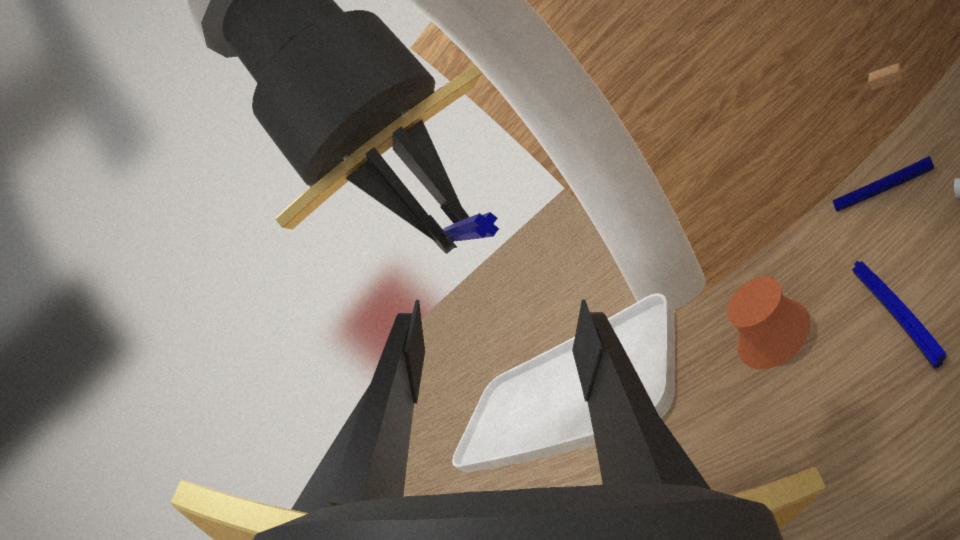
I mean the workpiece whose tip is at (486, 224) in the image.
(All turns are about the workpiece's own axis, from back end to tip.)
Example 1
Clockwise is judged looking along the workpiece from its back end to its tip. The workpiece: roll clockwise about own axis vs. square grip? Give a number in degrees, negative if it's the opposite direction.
+13

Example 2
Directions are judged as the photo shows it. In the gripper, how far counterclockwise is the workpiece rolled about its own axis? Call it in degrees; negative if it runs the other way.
+13

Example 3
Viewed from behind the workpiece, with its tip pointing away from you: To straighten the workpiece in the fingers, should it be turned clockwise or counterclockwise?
counterclockwise
